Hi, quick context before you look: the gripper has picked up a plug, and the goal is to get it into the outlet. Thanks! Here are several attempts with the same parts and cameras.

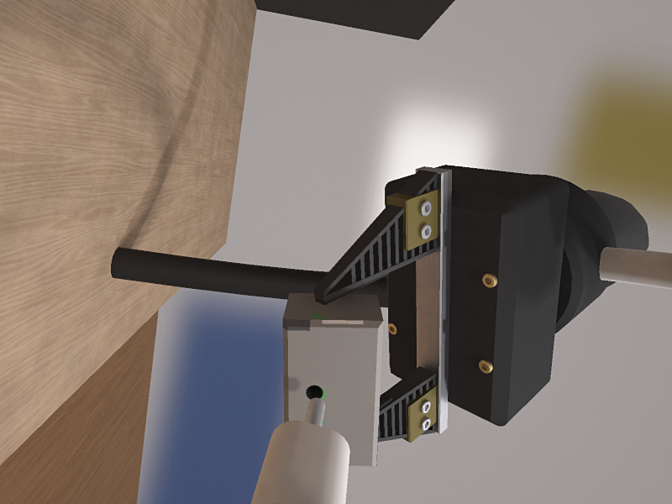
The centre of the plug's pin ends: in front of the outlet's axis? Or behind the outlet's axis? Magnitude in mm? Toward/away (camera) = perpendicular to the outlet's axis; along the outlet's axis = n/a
In front, 3 mm
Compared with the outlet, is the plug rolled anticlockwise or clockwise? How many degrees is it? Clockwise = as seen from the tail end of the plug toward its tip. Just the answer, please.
Clockwise, 14.9°
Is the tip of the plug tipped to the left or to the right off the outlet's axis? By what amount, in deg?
Right, 4.5°
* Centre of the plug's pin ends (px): x=307, y=432
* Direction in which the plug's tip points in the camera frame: [0.09, -0.33, 0.94]

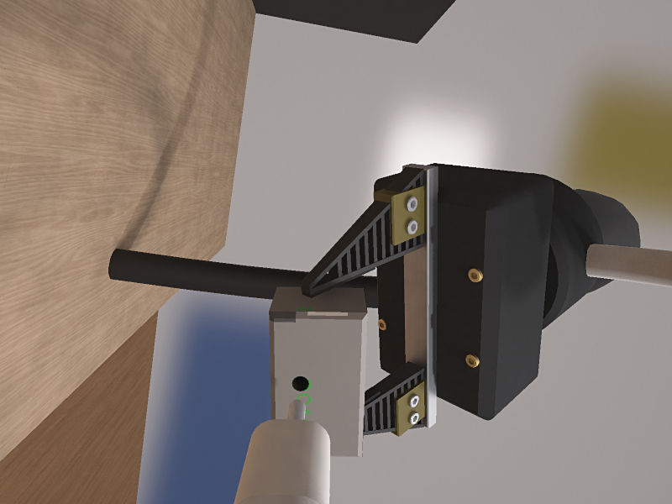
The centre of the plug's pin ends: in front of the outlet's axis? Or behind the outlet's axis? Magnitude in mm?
0 mm
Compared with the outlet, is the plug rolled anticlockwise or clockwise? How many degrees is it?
0.0°
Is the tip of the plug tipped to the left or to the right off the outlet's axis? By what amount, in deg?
0.0°
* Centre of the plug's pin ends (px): x=297, y=436
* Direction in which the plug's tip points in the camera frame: [0.00, -0.27, 0.96]
